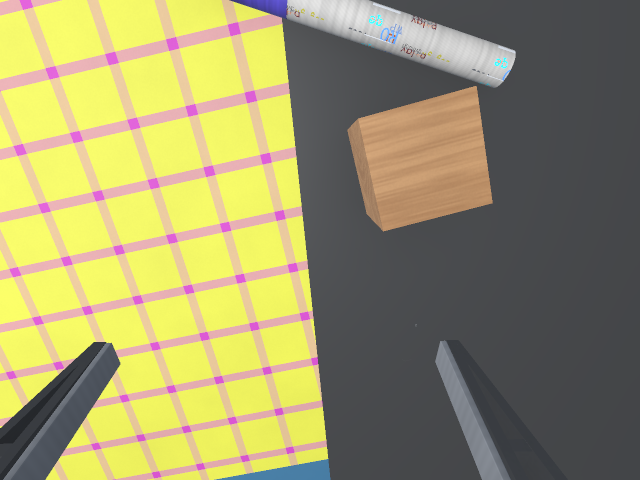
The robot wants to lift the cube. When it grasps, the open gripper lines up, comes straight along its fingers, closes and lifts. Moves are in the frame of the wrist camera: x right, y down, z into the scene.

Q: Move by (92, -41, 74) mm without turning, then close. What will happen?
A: A finger hits the cube on the way in.

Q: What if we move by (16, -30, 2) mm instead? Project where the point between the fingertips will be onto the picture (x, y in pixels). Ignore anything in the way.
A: (340, 232)
